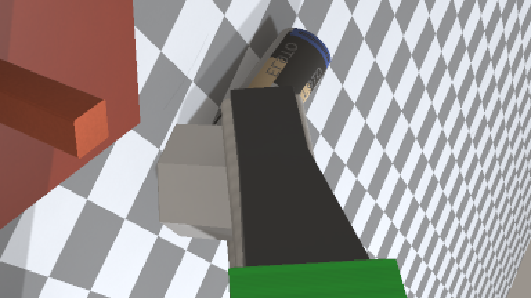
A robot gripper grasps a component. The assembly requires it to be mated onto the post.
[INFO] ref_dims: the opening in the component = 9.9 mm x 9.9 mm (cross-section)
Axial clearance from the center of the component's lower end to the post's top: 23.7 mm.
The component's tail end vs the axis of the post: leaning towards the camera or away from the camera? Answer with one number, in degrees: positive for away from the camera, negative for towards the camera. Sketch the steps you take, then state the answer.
If it were straight, the component would be seen about 62° from end-on
It's seen about 69° from end-on
Its tail end leans 69 - 62 = 7° away from the camera, so its leading end points towards the camera
=> 7
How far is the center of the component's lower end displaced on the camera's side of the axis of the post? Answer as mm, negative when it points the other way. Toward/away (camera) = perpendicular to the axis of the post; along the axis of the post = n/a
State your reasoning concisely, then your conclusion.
Leading end at (176,180), post at (91,129)
Gap along the axis ≈ 23.7 mm
Pushed straight on, it lands at (79,138)
Its miss has a component of 7.4 px towards the camera
Scale that way ≈ 2.91 px/mm
Offset = 7.4 / 2.91 = 2.5 mm
=> 2.5
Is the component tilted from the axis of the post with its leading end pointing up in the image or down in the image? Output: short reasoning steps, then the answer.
Leading end at (176,180)
10 mm back along its center line: (229,183)
If it were straight, that would be at (222,200)
The difference has a component of 17.7 px up in the image
At about 5.65 px/mm, that's 17.7 / 5.65 = 3.1 mm
Its tail end leans asin(3.1 / 10) = 18° that way, so its leading end points down in the image
=> down
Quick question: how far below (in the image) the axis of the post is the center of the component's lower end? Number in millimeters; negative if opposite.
2.6
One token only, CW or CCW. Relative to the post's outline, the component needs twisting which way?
CW
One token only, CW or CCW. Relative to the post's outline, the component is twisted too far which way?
CCW
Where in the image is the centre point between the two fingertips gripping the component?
(261,175)
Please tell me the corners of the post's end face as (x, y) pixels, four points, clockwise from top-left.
(73,120), (105,98), (108,137), (78,159)
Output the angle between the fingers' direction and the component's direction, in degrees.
71
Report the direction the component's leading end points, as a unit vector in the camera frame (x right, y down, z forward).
[-0.92, -0.02, 0.40]
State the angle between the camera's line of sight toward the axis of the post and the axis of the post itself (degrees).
55
